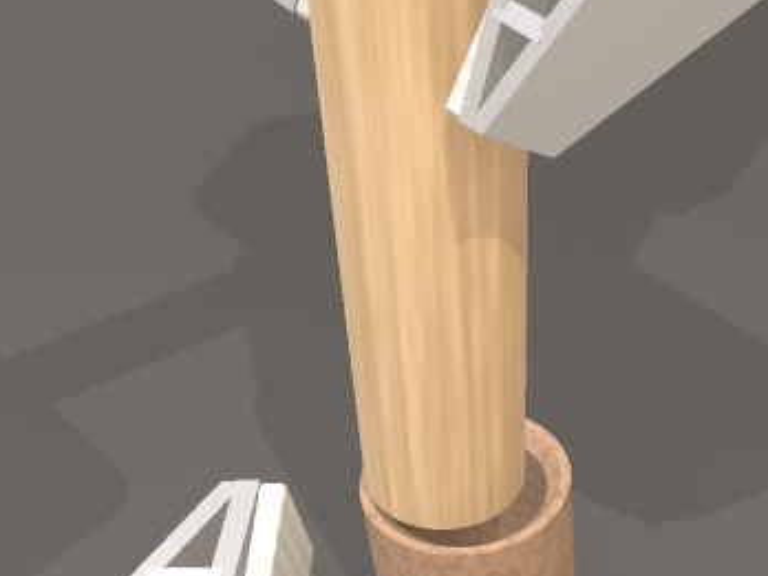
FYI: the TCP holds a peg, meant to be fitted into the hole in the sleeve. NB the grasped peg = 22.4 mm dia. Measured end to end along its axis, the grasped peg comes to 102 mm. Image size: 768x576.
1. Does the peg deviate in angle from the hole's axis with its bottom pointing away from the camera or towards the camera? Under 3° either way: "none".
none
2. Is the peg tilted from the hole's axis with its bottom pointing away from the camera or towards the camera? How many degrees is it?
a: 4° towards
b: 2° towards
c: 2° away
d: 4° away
c
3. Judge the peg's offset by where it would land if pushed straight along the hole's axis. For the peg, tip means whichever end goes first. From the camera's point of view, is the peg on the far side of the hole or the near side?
The far side
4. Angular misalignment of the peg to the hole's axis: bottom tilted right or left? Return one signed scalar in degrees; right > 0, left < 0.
-3
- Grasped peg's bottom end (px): (445, 470)
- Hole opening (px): (465, 477)
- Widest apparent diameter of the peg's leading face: 160 px
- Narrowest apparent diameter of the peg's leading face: 113 px
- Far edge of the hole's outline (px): (458, 424)
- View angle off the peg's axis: 45°
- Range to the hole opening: 18.8 cm
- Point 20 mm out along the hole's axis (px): (452, 367)
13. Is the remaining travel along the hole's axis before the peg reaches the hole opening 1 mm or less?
Yes
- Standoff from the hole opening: 1 mm
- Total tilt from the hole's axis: 4°
